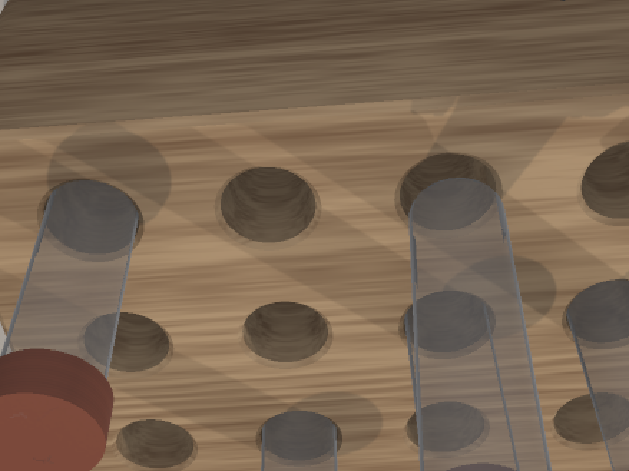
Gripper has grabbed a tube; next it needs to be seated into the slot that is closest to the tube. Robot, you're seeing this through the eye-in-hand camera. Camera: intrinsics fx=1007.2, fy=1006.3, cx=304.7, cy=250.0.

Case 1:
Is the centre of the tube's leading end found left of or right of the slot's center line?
right
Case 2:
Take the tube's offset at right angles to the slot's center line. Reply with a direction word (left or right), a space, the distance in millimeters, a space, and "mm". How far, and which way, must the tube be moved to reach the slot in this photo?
left 0.9 mm
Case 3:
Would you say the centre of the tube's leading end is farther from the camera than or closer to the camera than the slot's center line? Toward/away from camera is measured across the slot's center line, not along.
closer
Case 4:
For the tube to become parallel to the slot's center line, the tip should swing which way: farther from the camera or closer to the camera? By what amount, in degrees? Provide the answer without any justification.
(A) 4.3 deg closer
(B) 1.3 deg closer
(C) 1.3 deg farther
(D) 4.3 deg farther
A
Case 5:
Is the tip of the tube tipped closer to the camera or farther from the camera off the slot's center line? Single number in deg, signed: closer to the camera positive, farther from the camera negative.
-4.3
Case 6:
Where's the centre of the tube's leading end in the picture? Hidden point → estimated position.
(456, 215)
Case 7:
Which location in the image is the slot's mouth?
(448, 196)
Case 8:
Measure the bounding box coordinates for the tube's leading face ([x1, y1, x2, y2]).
[413, 179, 499, 249]
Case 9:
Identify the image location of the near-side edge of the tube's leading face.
(449, 179)
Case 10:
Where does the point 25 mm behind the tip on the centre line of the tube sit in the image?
(465, 296)
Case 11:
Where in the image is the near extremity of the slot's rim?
(440, 158)
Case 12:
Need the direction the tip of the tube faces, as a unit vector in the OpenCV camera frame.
[0.06, -0.60, 0.80]
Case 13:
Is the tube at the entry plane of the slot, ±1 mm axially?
no
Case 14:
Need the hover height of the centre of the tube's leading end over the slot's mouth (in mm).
7.4
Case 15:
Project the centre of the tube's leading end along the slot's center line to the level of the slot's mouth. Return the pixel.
(451, 191)
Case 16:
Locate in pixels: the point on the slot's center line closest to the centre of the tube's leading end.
(452, 220)
